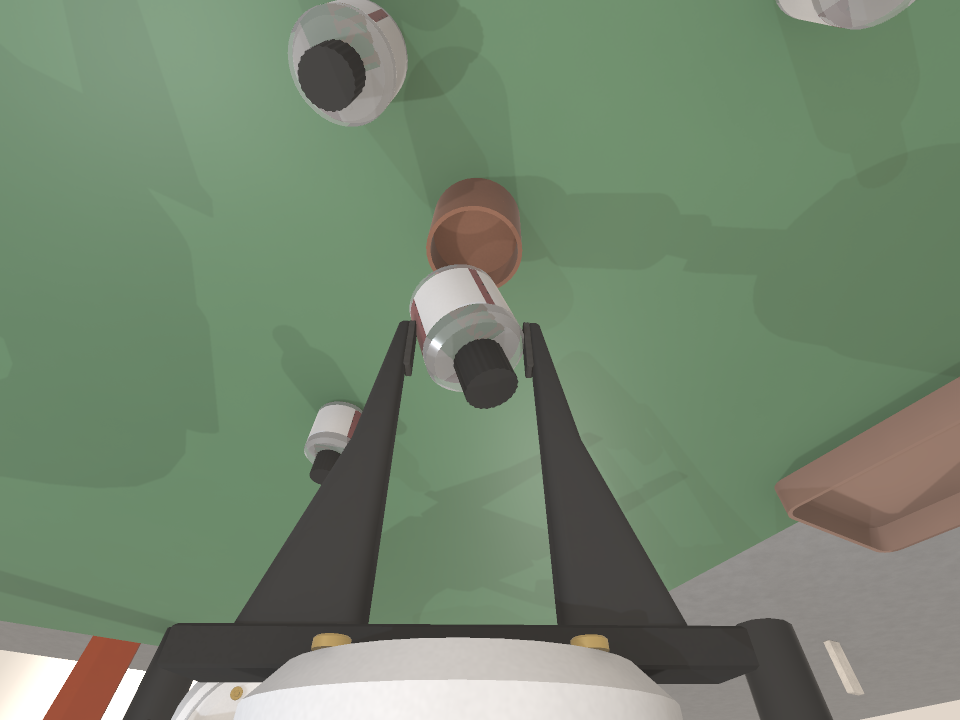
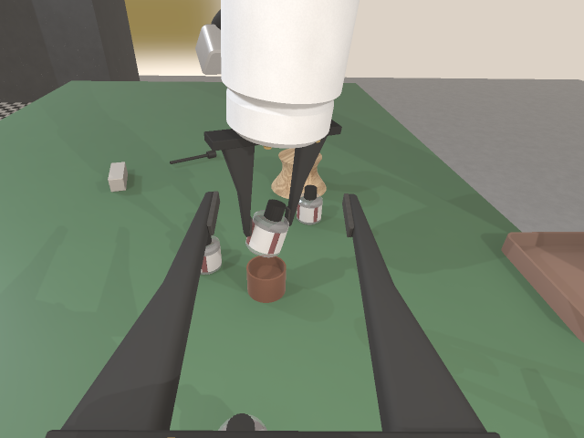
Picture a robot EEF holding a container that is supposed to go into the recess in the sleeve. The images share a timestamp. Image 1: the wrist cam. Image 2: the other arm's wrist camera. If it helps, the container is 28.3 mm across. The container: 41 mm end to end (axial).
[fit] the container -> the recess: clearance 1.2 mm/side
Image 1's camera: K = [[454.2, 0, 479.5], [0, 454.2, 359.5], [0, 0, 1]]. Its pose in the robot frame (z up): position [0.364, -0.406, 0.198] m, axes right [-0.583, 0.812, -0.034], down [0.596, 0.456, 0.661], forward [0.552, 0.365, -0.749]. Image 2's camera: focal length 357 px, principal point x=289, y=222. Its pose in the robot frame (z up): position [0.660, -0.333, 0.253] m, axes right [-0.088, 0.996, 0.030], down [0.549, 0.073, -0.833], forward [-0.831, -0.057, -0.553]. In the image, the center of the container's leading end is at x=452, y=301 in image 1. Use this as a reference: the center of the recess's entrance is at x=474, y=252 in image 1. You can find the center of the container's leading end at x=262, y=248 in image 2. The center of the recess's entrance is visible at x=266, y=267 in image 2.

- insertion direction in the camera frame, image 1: [0.03, -0.66, 0.75]

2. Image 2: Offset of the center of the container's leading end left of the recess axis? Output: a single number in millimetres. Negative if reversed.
3

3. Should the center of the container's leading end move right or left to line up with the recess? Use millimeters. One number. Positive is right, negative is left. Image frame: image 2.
3

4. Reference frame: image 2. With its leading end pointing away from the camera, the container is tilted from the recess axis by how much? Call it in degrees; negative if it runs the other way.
-8.2

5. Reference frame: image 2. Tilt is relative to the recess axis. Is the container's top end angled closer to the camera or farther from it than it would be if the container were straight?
It's angled farther from the camera.
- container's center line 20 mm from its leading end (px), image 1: x=469, y=339
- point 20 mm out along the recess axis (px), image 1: x=471, y=283
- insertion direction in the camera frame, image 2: [-0.03, 0.83, 0.55]
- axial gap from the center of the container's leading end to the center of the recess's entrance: 24 mm

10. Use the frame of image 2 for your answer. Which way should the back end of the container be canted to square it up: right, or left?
It should be canted left.

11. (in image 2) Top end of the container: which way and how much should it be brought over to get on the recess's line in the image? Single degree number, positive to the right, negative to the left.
-16.7°
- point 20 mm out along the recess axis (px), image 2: x=266, y=248
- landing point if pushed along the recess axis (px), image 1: x=458, y=262

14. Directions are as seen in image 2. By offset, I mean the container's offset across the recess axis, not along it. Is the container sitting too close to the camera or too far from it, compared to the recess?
Too close

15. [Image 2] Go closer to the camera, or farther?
Farther.
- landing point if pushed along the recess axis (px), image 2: x=262, y=272

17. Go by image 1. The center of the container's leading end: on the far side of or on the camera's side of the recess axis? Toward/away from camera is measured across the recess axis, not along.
far side

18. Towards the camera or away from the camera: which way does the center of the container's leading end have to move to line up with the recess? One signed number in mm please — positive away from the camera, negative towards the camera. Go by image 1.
-5
